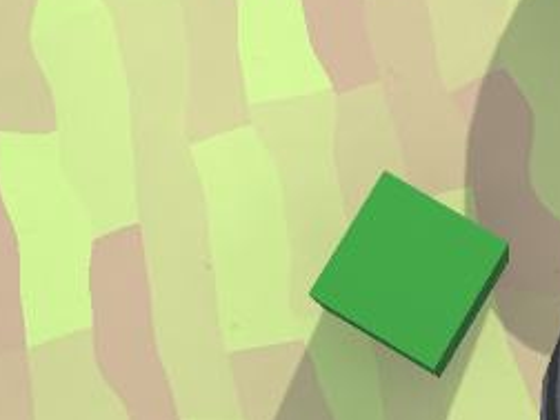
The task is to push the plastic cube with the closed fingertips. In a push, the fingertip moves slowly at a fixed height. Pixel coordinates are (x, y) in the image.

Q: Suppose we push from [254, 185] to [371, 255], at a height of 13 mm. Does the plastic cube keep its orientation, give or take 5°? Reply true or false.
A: true

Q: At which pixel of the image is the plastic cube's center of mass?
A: [412, 277]

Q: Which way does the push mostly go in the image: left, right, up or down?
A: right
